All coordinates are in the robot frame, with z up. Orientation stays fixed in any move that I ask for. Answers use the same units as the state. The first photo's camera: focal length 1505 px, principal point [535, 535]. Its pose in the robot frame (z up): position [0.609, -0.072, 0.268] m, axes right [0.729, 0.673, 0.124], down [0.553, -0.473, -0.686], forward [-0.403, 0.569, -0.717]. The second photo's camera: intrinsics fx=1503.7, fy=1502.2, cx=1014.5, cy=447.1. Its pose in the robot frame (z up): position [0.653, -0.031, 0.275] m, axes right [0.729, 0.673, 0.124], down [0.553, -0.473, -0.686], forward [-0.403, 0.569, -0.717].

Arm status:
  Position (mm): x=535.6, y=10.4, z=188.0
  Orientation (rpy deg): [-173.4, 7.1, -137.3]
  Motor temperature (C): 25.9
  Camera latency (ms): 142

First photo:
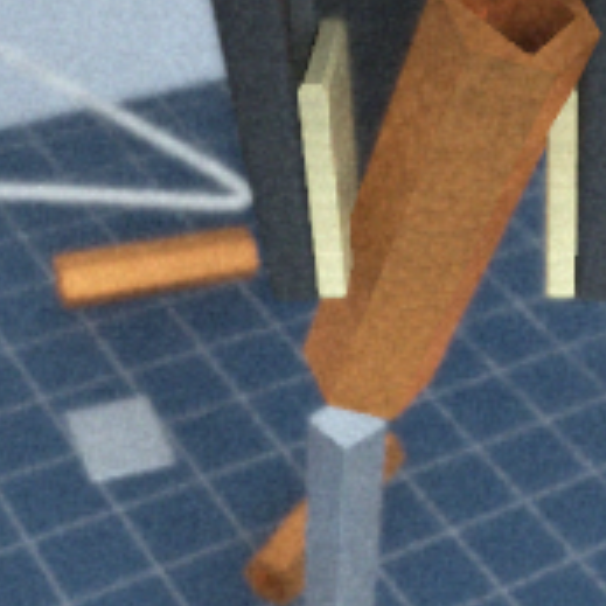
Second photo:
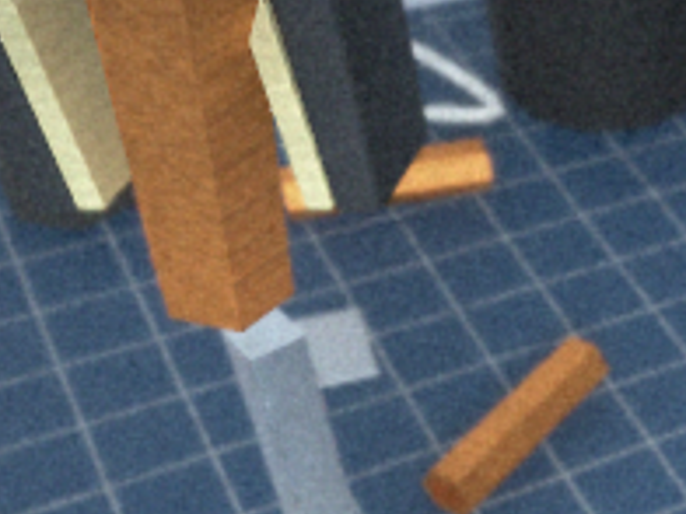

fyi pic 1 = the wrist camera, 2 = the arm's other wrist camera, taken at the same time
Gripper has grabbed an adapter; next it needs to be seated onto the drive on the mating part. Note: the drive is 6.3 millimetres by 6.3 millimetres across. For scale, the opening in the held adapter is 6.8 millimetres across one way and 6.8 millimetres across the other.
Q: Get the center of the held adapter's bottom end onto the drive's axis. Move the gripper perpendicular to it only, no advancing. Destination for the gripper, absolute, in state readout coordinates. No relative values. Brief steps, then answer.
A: Now at x=535.6, y=10.4, z=188.0
Move by x=-6.5, y=4.1, z=0.0
x: 535.6 - 6.5 = 529.1
y: 10.4 + 4.1 = 14.5
z: 188.0 + 0.0 = 188.0
So: x=529.1, y=14.5, z=188.0

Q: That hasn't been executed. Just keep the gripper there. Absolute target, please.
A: x=535.6, y=10.4, z=188.0
